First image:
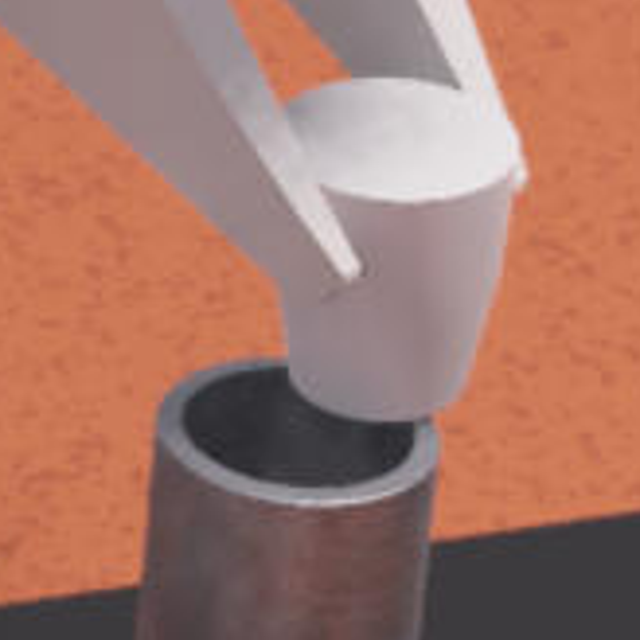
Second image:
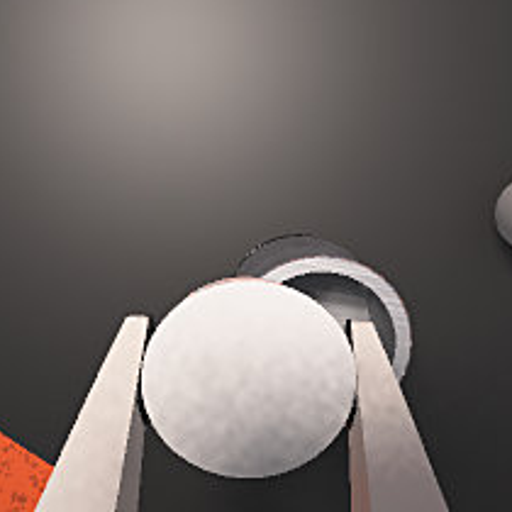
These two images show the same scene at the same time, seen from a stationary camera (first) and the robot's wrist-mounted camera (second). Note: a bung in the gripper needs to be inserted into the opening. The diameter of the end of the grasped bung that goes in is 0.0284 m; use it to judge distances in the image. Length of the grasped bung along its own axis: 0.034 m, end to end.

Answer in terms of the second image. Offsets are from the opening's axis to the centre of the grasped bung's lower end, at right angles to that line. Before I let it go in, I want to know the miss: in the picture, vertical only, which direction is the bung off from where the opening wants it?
Up

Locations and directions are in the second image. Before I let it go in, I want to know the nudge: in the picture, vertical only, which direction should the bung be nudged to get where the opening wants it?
Down

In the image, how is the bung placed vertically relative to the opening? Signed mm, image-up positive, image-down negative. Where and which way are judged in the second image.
+1 mm

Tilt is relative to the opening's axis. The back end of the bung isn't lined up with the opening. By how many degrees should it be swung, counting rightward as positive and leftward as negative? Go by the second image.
-3°

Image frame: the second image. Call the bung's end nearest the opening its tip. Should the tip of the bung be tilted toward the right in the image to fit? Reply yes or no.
yes

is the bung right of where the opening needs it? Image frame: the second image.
no

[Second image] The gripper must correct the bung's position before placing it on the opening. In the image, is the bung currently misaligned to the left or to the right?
To the left

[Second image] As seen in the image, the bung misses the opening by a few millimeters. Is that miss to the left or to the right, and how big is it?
To the left, 15 mm
